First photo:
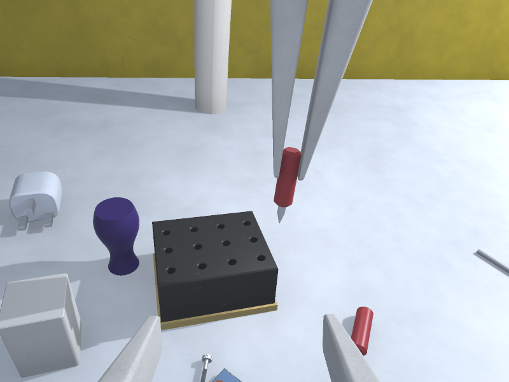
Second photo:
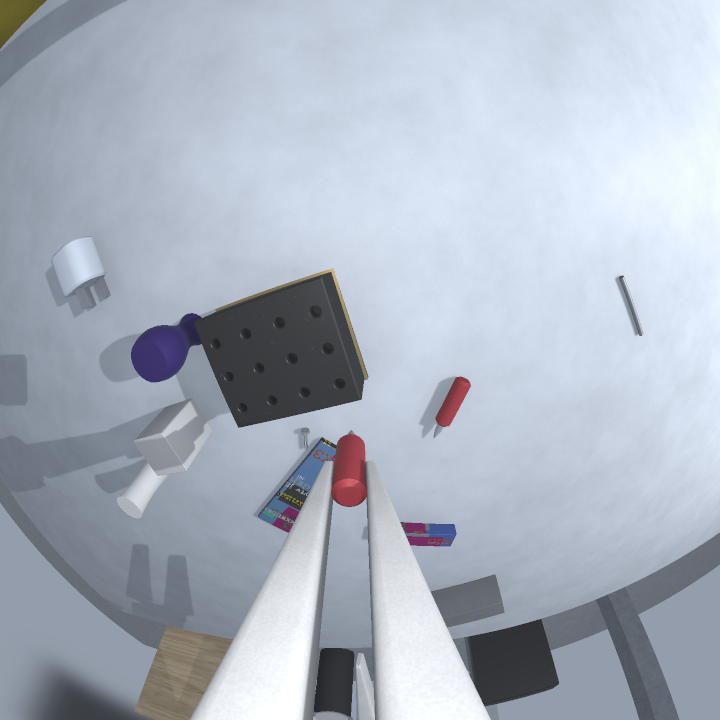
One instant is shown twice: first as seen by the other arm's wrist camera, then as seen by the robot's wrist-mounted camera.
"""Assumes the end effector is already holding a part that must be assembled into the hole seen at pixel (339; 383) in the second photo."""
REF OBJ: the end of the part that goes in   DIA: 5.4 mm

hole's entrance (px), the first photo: [260, 257]
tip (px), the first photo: [279, 222]
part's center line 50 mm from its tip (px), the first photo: [290, 157]
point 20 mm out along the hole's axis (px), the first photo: [262, 237]
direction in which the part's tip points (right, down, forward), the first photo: [-0.12, 0.89, 0.45]
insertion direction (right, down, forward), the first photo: [-0.05, 0.85, 0.53]
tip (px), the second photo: [351, 430]
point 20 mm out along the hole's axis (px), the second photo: [335, 398]
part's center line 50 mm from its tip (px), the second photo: [349, 488]
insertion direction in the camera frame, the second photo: [0.06, -0.32, 0.94]
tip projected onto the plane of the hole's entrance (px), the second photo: [357, 396]
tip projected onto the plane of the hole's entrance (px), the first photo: [274, 265]
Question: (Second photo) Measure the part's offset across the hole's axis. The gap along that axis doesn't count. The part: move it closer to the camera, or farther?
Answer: Closer
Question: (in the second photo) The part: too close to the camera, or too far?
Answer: Too far
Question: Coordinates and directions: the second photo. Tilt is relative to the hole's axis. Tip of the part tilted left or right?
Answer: Left
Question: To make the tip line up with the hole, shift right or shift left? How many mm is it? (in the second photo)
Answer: left, 12.2 mm
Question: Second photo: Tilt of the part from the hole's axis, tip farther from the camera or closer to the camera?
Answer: farther
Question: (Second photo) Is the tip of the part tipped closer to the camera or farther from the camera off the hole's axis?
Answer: farther
